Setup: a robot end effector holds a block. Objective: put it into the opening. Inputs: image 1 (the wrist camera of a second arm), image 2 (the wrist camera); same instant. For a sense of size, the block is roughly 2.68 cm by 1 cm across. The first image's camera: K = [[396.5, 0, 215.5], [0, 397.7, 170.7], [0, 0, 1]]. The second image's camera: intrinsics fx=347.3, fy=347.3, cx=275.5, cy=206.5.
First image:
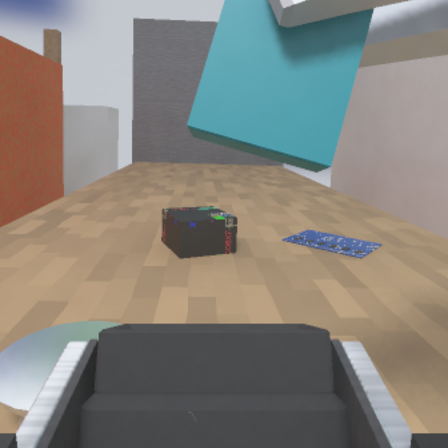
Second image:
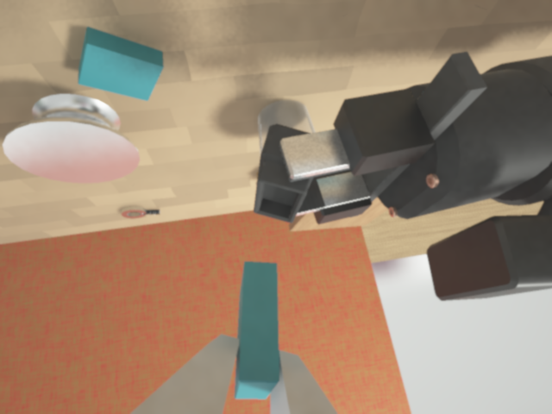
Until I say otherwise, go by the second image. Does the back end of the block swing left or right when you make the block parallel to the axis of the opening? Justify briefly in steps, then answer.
Leading end at (256, 280)
30 mm back along its center line: (254, 379)
If it were straight, that would be at (230, 377)
The difference has a component of 23.4 px right
At about 3.44 px/mm, that's 23.4 / 3.44 = 6.8 mm
Its back end leans asin(6.8 / 30) = 13° that way, so its leading end points left
Answer: left

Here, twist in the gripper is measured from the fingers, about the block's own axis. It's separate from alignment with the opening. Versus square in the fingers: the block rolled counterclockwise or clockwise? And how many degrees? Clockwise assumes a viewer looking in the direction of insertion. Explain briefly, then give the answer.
Across its leading end, its midline runs from (242, 279) to (270, 280)
Square in the fingers, that would run from (242, 279) to (270, 281)
So it's rolled about 2° counterclockwise
Answer: 2 degrees counterclockwise

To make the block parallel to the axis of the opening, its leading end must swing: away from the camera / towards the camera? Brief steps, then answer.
If it were straight, the block would be seen about 81° from end-on
It's seen about 65° from end-on
Its back end leans 81 - 65 = 16° towards the camera, so its leading end points away from the camera
Answer: towards

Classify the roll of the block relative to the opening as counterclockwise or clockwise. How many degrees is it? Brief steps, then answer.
Across its leading end, its midline runs from (242, 279) to (270, 280)
Matched to the opening, that would run from (242, 279) to (270, 280)
So it's rolled about 0°
Answer: 0 degrees

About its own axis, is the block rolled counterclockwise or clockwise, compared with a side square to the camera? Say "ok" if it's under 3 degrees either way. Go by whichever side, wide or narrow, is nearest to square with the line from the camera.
clockwise

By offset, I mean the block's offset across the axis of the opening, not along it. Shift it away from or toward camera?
Away
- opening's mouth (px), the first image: (214, 326)
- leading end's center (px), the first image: (255, 151)
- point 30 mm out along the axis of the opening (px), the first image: (214, 157)
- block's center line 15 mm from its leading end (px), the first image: (277, 77)
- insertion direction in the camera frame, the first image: [0.00, 0.95, -0.31]
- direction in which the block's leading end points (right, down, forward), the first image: [-0.28, 0.96, -0.08]
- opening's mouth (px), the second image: (276, 204)
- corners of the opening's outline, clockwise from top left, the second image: (263, 184), (299, 194), (287, 220), (258, 212)
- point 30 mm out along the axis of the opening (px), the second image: (255, 280)
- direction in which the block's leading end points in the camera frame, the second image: [-0.01, -0.80, 0.60]
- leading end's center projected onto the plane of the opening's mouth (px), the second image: (279, 197)
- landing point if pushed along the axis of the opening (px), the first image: (261, 326)

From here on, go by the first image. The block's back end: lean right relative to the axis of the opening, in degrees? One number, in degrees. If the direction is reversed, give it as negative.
17

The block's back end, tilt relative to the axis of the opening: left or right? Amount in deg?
17 degrees right
